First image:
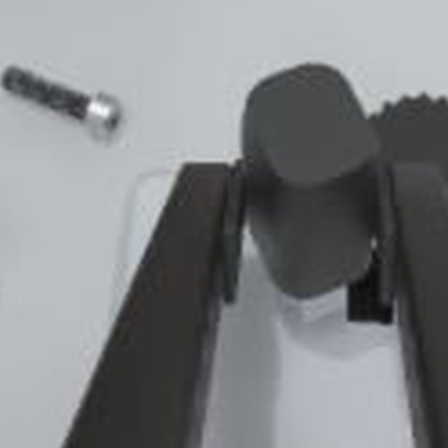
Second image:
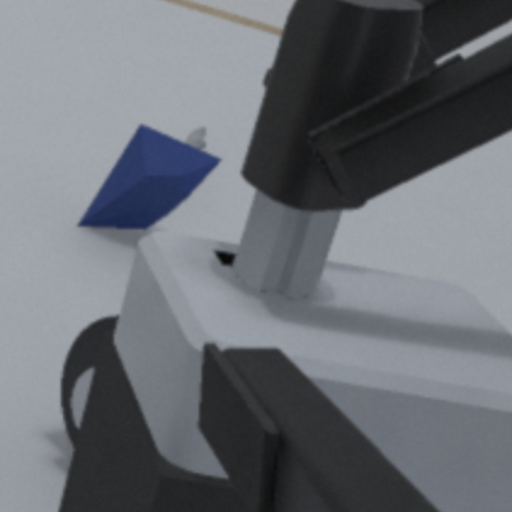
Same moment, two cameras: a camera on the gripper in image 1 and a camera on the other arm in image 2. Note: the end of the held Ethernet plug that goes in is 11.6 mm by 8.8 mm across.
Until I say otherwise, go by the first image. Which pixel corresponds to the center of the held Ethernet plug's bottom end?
(308, 281)
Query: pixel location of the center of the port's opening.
(371, 284)
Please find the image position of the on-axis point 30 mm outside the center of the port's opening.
(398, 191)
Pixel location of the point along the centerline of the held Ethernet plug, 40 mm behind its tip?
(309, 146)
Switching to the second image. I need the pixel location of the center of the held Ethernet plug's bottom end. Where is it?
(273, 281)
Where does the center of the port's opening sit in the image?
(253, 263)
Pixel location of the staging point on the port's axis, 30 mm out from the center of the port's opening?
(304, 81)
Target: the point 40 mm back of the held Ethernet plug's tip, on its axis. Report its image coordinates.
(351, 32)
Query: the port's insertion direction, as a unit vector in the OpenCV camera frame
[-0.19, 0.94, 0.27]
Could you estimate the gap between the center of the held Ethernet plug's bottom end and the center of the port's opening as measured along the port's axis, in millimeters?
1 mm
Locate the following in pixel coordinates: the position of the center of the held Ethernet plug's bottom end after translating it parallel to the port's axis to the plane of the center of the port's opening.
(272, 286)
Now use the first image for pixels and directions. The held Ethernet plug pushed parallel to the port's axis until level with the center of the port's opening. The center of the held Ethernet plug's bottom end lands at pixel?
(308, 283)
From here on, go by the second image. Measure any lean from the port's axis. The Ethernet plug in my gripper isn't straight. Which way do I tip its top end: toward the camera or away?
Away from the camera.
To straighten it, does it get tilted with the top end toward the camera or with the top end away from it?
Top away
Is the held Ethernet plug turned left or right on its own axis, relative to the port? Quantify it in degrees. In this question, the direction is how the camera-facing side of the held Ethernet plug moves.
right, 27°
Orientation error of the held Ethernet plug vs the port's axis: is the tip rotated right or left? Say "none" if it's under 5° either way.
none
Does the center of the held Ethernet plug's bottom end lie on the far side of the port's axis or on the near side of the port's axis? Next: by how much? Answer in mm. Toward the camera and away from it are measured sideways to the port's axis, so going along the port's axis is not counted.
near side, 9 mm
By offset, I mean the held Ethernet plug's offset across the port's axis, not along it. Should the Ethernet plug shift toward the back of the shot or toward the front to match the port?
Toward the back
